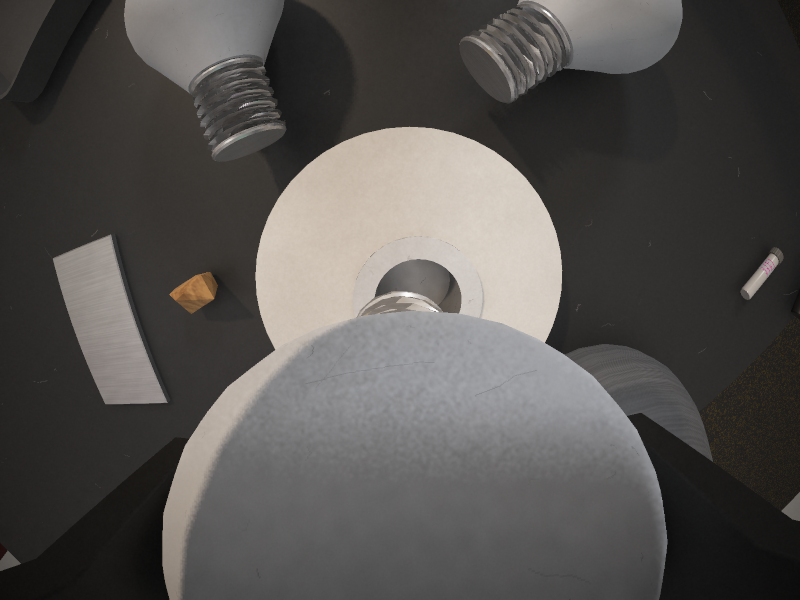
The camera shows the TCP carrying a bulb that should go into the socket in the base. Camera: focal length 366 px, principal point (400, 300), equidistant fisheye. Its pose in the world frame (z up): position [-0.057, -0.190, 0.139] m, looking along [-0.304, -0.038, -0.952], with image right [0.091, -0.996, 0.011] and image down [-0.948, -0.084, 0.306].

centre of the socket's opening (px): (418, 302)
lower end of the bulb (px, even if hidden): (401, 336)
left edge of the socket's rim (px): (374, 306)
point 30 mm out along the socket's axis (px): (425, 342)
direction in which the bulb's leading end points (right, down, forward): [-0.02, -0.34, 0.94]
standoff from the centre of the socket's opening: 22 mm
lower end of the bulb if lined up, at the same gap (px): (423, 328)
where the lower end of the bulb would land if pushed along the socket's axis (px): (400, 308)
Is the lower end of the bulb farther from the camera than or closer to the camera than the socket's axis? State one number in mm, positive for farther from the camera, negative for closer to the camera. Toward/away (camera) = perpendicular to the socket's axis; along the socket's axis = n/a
+2
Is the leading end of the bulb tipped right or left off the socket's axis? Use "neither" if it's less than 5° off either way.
neither
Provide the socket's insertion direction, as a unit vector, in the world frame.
[0.00, 0.00, -1.00]
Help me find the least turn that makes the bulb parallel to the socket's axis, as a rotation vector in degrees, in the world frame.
[-1, 2, 0]
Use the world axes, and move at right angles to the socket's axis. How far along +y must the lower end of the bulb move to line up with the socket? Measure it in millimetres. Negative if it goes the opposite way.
-5
